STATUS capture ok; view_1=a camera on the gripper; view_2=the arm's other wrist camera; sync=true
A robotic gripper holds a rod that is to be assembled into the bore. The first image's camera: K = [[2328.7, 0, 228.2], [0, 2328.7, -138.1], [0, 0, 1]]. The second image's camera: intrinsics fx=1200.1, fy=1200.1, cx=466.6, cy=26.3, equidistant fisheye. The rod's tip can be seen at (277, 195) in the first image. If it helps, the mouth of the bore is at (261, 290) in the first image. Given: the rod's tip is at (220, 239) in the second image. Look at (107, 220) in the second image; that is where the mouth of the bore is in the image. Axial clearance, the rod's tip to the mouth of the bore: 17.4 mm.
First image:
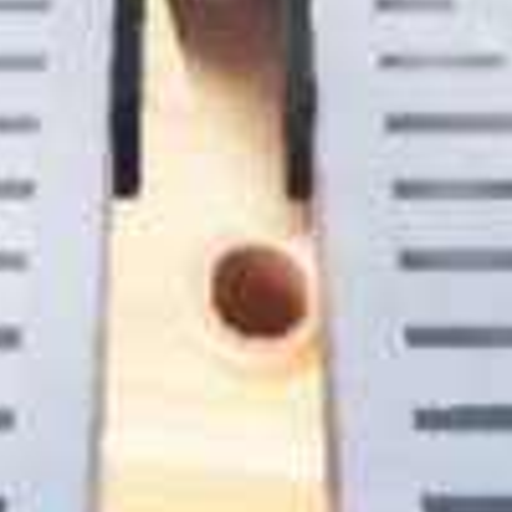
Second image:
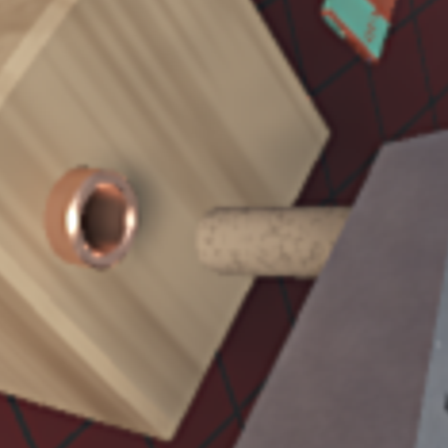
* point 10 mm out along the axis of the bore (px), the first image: (263, 238)
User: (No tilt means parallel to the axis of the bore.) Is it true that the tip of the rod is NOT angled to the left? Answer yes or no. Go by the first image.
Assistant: yes
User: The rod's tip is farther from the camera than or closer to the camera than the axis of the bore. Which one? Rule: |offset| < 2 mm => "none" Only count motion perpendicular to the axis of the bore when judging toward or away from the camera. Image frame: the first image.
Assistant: none
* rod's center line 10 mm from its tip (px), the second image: (285, 241)
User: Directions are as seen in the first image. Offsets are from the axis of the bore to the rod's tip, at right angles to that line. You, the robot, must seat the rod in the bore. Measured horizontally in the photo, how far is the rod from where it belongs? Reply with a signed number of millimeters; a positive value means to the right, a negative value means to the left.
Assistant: +1 mm
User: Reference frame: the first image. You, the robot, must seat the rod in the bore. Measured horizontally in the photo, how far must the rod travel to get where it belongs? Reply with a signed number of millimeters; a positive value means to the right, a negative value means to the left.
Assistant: -1 mm
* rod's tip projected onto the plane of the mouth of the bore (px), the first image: (272, 289)
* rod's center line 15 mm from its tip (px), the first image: (251, 98)
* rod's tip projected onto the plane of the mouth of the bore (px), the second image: (111, 223)
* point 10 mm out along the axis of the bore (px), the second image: (167, 229)
